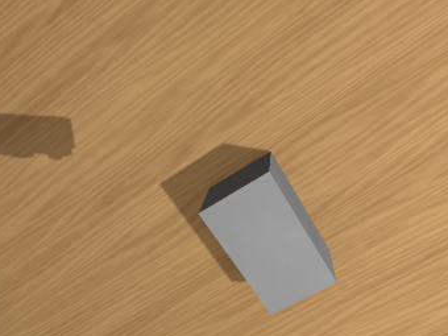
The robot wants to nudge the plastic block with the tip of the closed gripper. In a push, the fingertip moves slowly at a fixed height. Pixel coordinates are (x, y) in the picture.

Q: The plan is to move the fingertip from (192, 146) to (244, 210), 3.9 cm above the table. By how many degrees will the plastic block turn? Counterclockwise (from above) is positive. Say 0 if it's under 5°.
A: 0
